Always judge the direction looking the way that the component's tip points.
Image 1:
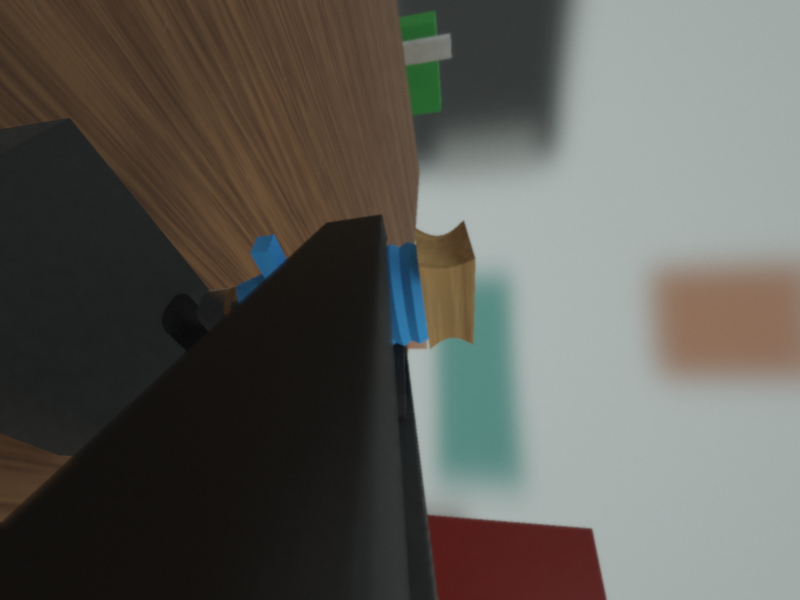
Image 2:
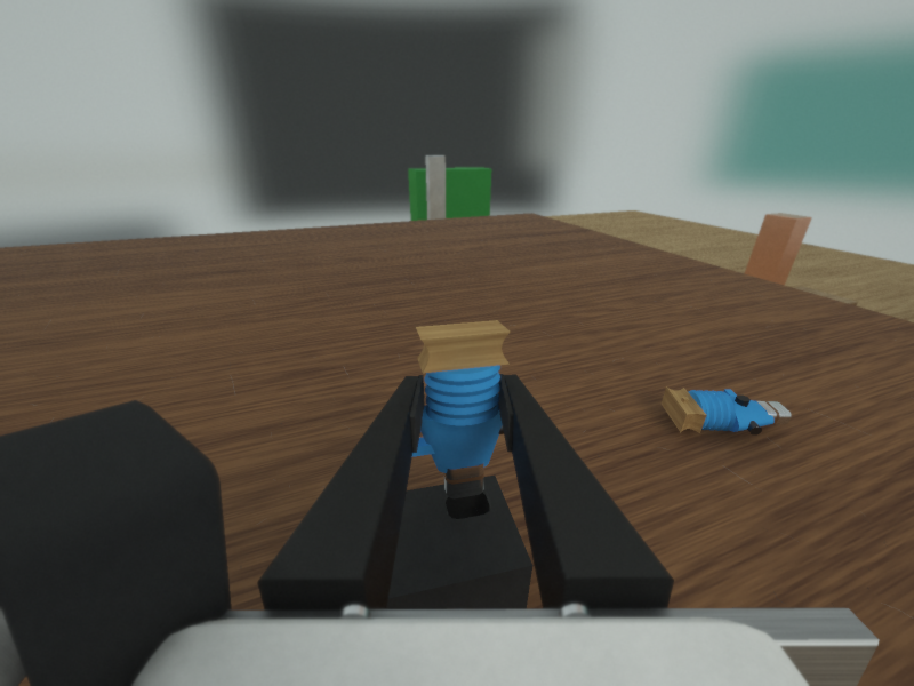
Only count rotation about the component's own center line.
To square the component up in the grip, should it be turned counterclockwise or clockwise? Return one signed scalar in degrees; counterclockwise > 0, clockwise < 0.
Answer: -13
